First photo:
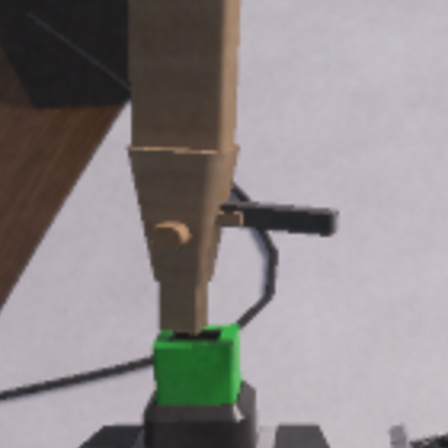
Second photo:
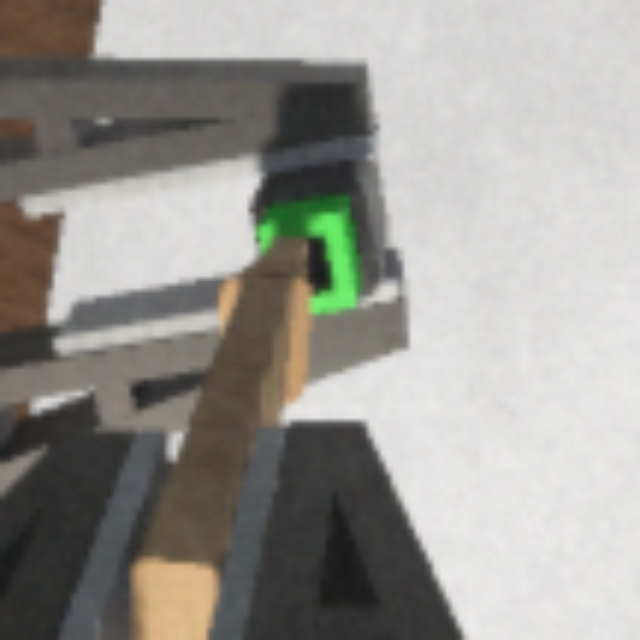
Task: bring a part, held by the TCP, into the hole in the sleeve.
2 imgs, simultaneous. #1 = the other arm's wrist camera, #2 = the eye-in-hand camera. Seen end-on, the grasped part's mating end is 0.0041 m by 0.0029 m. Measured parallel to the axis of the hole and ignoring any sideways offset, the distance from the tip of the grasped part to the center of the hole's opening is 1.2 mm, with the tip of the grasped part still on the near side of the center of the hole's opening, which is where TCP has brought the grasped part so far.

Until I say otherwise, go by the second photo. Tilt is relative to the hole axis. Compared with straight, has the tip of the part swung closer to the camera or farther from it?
closer
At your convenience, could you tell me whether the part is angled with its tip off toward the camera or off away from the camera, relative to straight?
Toward
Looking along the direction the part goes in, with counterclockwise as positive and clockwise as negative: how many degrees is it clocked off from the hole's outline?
-14.6°
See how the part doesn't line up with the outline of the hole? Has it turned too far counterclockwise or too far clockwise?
clockwise
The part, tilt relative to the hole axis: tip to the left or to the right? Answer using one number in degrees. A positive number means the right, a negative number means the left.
-1.1
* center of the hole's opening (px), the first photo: (196, 335)
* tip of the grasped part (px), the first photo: (183, 328)
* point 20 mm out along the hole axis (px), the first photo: (186, 135)
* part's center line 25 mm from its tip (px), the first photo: (183, 71)
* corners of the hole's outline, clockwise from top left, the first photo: (175, 329), (221, 329), (217, 340), (170, 341)
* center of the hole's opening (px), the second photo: (307, 266)
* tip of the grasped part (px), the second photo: (288, 260)
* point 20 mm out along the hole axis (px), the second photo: (282, 342)
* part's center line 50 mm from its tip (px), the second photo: (206, 538)
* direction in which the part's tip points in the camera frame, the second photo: [0.02, -0.45, 0.89]
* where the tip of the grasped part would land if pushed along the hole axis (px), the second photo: (289, 256)
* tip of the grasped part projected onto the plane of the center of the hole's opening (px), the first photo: (184, 339)
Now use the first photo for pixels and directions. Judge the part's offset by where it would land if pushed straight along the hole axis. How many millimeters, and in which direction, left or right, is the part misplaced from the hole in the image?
1.2 mm, left
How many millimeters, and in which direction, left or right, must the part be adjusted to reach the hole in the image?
1.2 mm, right
